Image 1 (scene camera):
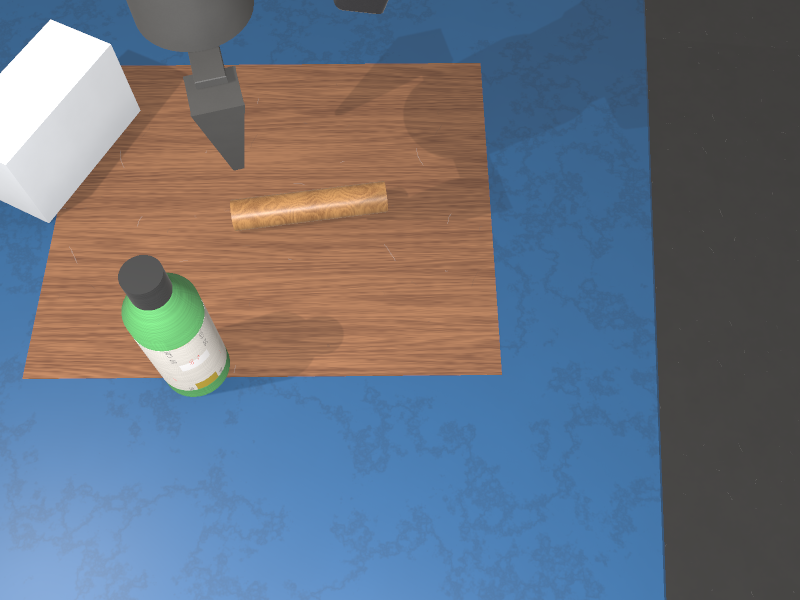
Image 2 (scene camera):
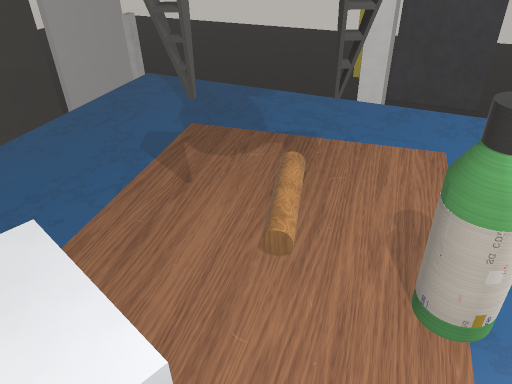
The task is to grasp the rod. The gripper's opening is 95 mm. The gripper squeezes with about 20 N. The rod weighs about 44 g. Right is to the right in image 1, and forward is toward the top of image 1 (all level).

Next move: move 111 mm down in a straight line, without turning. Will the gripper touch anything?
No.
